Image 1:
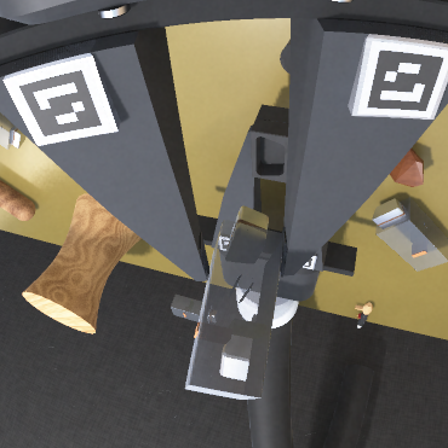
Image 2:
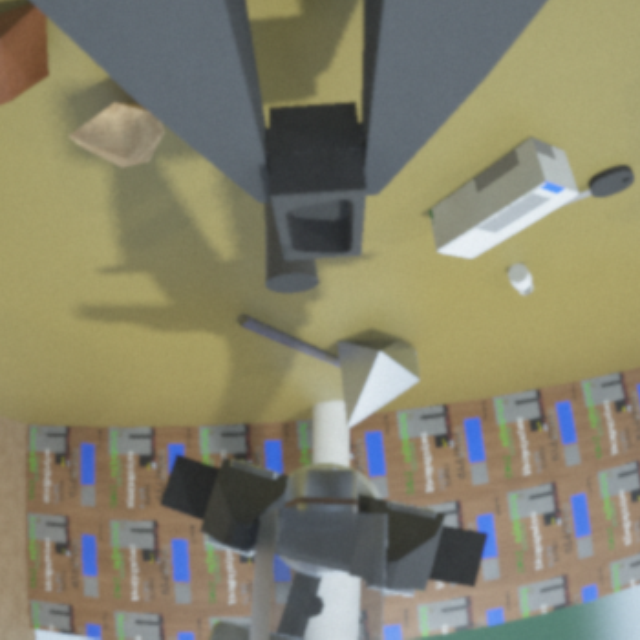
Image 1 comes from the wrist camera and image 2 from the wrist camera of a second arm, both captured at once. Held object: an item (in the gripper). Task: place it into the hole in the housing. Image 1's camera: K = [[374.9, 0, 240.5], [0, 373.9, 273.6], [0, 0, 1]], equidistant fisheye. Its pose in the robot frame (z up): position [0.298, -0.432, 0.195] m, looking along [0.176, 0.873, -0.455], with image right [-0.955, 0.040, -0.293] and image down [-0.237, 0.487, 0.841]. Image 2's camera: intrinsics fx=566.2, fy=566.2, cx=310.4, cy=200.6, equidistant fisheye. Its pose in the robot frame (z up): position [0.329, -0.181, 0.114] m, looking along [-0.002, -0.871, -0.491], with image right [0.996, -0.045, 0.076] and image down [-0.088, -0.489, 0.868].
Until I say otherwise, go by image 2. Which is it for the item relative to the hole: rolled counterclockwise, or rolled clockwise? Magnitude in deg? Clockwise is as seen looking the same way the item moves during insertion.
clockwise, 15°

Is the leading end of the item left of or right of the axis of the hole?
left

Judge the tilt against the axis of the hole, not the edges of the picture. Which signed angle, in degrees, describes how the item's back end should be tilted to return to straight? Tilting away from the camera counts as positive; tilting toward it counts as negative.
+6°

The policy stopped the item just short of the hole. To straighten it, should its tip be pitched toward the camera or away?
Its tip should be pitched toward the camera.

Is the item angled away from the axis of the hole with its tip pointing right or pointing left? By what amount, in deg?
right, 6°

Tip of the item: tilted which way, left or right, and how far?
6° to the right

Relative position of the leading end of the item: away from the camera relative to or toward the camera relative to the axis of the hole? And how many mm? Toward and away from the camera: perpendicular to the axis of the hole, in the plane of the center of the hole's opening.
away, 15.6 mm

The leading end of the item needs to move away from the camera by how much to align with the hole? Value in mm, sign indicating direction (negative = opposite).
-15.6

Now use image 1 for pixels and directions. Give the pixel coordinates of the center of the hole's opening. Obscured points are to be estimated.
(270, 158)

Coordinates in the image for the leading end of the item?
(249, 223)

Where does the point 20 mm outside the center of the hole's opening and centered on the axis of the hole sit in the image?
(260, 186)

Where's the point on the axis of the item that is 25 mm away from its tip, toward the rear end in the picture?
(239, 282)

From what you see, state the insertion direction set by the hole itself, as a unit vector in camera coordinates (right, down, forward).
[0.27, -0.85, 0.46]

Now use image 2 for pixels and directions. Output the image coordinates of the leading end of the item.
(319, 475)

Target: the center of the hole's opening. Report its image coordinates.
(320, 230)

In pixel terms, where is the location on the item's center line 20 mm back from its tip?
(314, 561)

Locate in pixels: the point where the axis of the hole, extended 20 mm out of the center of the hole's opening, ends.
(326, 312)

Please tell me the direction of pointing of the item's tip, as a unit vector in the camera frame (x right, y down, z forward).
[0.05, -0.81, 0.58]

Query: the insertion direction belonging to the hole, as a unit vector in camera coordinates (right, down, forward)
[-0.05, -0.87, 0.49]

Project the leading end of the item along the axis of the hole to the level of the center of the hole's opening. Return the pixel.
(307, 258)

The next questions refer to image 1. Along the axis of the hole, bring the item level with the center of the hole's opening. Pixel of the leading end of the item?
(278, 137)

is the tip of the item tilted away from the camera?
no
